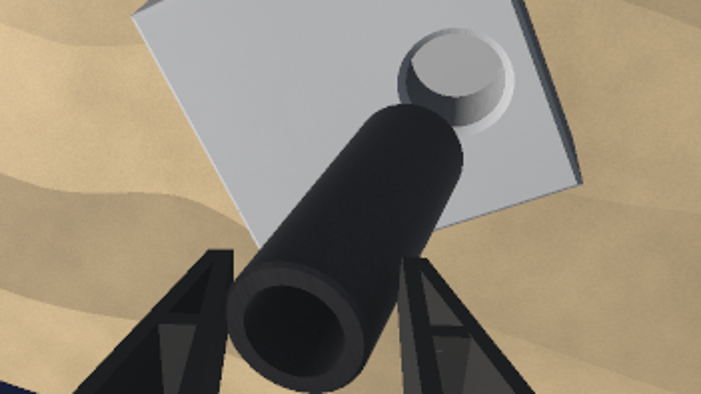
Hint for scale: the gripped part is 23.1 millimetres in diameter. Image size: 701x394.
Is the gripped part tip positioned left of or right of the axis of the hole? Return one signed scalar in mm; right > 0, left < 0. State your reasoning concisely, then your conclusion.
Tip at [408, 156], hole at [454, 84]
Gap along the axis ≈ 39.5 mm
Pushed straight in, it lands at [419, 88]
Its miss has a component of 35.3 px left
Scale that way ≈ 4.12 px/mm
Offset = 35.3 / 4.12 = 8.6 mm
Answer: -8.6
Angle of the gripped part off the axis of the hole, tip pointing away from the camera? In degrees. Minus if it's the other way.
1
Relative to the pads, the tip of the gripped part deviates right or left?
Right
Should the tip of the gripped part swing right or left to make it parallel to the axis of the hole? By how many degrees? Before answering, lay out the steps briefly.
Tip at [408, 156]
50 mm back along its center line: [331, 274]
If it were straight, that would be at [387, 289]
The difference has a component of 57.6 px left
At about 6.19 px/mm, that's 57.6 / 6.19 = 9.3 mm
Its tail end leans asin(9.3 / 50) = 11° that way, so its tip points right
Answer: 11 degrees left
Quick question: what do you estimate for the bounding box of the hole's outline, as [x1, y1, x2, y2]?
[405, 36, 505, 130]
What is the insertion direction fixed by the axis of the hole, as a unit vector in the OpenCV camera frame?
[0.18, -0.51, 0.84]
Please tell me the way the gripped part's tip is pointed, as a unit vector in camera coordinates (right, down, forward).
[0.36, -0.46, 0.81]
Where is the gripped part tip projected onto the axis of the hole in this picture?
[450, 153]
